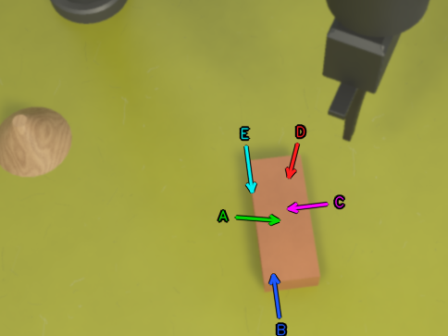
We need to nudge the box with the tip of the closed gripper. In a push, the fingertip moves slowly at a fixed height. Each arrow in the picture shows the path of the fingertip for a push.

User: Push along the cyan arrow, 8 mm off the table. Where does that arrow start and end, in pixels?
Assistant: From (246, 146) to (252, 191)

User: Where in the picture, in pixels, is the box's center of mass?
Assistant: (282, 222)

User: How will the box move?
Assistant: It slides, and turns counterclockwise by about 10° (seen from above).
